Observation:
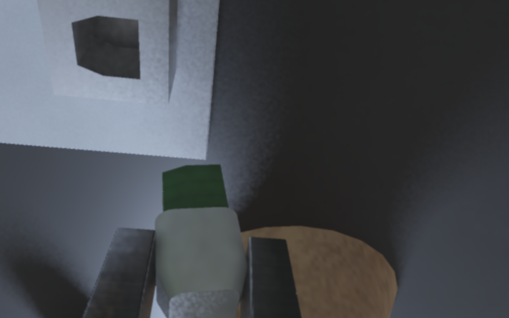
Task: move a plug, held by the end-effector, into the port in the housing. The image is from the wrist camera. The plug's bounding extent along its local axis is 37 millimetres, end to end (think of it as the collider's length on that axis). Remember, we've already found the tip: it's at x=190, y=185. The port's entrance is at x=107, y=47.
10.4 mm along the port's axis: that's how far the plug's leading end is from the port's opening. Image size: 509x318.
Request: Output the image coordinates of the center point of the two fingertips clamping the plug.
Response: x=200, y=260

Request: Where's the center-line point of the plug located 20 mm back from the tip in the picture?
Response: x=197, y=244

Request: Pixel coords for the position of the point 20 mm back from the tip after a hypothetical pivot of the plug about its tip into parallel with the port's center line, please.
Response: x=183, y=244

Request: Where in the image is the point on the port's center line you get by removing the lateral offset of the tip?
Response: x=96, y=69

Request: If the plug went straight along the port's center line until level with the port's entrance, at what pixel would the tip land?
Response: x=193, y=160

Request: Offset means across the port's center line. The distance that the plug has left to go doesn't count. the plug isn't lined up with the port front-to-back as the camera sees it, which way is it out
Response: back, away from the camera

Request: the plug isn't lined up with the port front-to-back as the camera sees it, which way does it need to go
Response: forward, toward the camera

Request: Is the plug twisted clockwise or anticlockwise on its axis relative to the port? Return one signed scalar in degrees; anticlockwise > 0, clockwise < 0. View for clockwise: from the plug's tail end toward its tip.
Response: 0

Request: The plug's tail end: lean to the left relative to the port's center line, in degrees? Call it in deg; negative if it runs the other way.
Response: -9

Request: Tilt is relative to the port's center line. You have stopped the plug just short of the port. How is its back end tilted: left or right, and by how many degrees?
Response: Right, 9°
